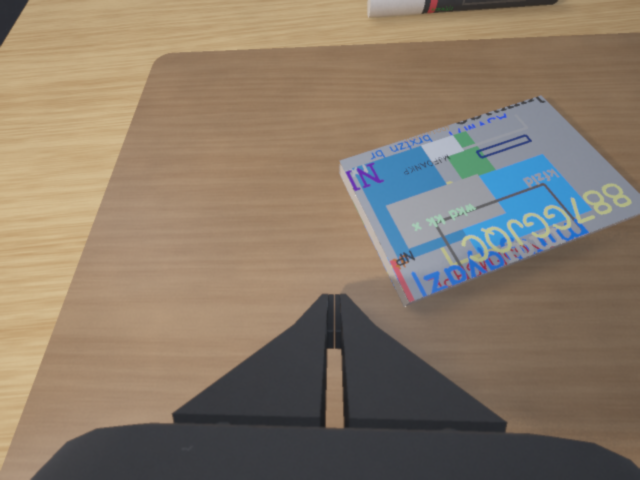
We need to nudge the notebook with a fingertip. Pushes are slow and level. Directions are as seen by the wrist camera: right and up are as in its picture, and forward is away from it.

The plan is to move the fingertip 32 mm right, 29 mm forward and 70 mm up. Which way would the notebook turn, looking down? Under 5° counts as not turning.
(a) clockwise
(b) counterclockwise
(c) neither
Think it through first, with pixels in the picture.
The push goes from [334, 301] to [390, 163].
In the picture, it goes mostly up.
The center of mass is at [480, 188].
The push's line passes left of the center of mass.
Pushing up, left of the center of mass, turns it clockwise.
Answer: a
